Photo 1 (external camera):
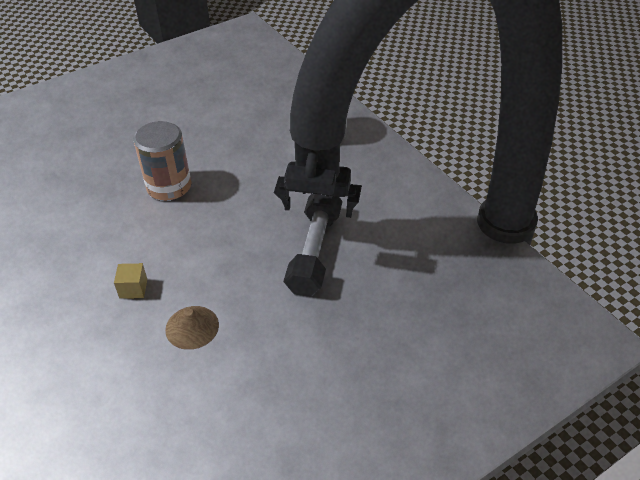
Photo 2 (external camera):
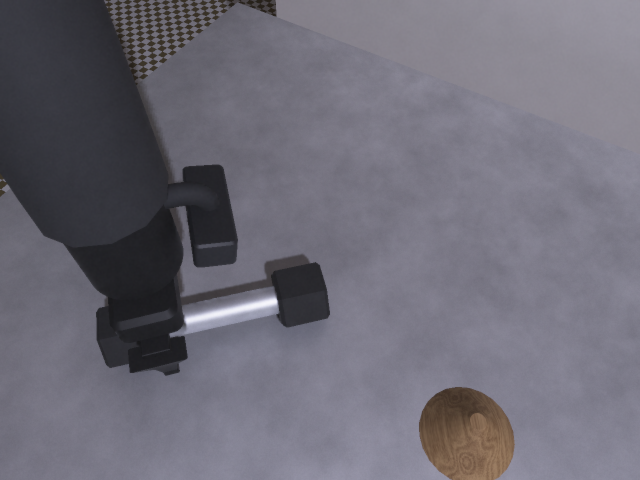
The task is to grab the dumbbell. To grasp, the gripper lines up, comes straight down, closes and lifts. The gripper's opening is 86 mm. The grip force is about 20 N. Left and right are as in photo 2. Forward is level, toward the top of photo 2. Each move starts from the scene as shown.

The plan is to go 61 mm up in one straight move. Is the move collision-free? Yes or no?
Yes

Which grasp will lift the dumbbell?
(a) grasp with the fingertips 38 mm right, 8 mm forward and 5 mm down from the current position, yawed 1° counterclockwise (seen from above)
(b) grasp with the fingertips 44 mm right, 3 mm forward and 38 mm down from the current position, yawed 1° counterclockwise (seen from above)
(b)

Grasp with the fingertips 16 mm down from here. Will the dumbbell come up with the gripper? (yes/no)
no

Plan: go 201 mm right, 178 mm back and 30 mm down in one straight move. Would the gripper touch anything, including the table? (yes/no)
yes

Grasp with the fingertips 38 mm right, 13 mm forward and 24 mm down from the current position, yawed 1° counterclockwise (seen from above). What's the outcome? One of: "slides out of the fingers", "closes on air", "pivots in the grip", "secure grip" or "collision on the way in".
secure grip
